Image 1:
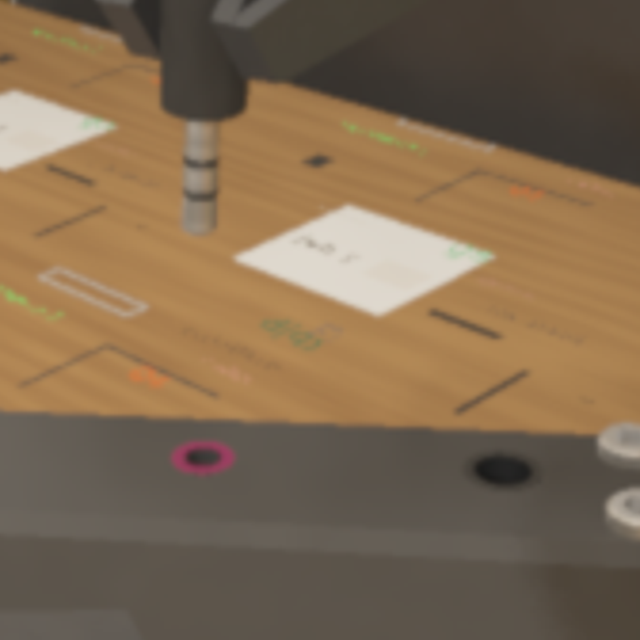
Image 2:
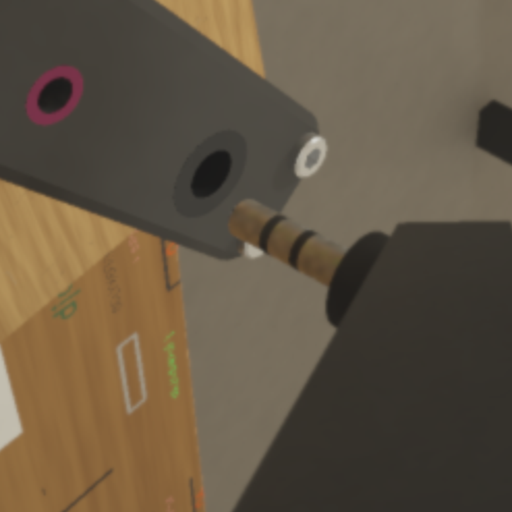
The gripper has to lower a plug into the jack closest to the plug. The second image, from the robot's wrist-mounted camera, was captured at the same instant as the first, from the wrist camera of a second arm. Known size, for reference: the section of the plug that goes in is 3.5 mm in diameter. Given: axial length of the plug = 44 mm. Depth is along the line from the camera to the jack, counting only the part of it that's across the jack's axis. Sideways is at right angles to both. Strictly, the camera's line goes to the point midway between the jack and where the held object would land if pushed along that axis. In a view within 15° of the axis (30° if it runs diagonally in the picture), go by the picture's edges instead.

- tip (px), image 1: [198, 231]
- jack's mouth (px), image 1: [202, 457]
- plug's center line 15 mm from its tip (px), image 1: [203, 93]
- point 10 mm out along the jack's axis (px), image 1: [200, 375]
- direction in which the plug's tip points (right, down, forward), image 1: [0.01, 0.83, 0.56]
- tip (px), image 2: [238, 215]
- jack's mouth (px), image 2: [55, 95]
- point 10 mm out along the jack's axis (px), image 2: [119, 137]
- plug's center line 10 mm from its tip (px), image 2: [322, 259]
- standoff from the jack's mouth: 26.5 mm
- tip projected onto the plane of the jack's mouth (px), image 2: [54, 92]
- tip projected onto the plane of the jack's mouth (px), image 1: [204, 458]

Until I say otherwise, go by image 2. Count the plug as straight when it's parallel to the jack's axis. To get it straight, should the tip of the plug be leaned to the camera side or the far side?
Lean it 4° to the camera side.

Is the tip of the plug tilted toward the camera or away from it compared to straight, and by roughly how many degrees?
Away from the camera, 4°

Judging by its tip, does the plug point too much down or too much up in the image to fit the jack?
down

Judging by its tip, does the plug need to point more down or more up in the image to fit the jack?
up

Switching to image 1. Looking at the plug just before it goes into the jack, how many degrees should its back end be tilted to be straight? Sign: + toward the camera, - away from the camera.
-5°

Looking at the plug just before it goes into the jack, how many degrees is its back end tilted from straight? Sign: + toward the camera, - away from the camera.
+5°
